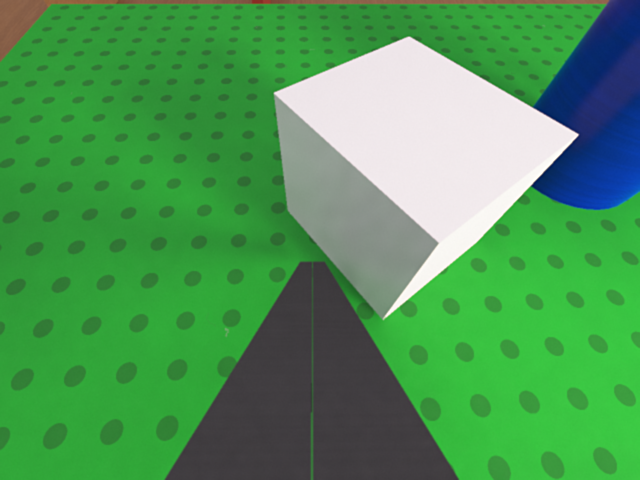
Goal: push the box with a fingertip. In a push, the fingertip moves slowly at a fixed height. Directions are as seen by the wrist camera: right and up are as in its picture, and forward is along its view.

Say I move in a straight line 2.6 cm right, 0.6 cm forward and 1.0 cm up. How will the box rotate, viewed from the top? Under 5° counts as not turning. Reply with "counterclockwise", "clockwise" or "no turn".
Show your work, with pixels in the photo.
The push goes from (312, 266) to (362, 246).
In the photo, it goes mostly right.
The center of mass is at (395, 182). Projected to the push's height, it's at (384, 212).
The push's line passes below the center of mass.
Pushing right, below the center of mass, turns it counterclockwise.
Answer: counterclockwise
